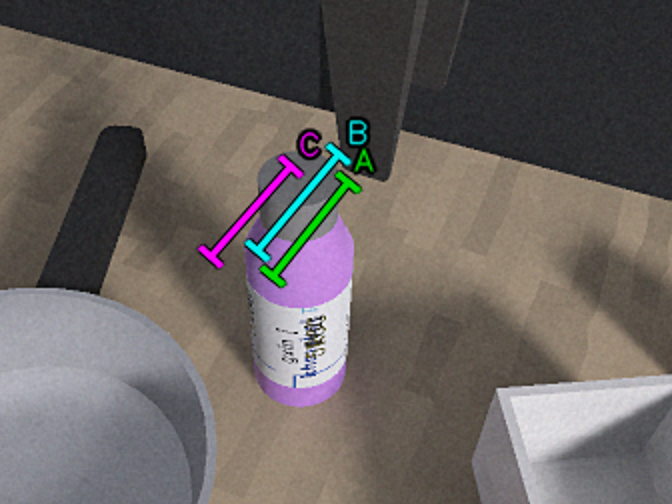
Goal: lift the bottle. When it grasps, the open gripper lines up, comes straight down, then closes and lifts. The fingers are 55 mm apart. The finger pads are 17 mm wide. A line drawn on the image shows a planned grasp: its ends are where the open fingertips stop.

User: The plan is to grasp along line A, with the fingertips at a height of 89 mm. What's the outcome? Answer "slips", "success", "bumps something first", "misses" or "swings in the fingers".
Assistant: success
